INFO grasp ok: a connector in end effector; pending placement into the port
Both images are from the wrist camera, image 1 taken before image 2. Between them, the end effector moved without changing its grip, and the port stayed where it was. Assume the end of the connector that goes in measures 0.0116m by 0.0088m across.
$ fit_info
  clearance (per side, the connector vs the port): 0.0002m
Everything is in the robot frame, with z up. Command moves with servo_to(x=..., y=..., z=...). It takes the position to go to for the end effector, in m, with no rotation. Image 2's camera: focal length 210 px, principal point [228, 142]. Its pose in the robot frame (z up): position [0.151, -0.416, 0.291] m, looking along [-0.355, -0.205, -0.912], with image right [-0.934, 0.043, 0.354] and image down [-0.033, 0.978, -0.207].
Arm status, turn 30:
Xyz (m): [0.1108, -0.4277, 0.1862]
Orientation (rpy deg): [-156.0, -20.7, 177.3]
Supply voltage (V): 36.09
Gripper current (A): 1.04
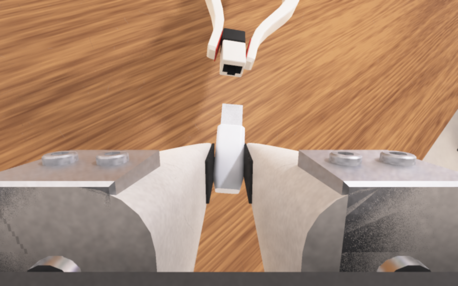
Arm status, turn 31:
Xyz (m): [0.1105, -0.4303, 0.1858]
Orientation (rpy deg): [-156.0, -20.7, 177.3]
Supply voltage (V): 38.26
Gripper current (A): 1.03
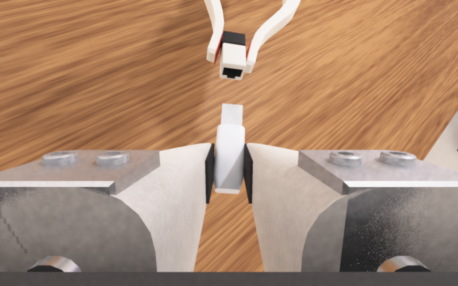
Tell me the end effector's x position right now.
0.1105 m
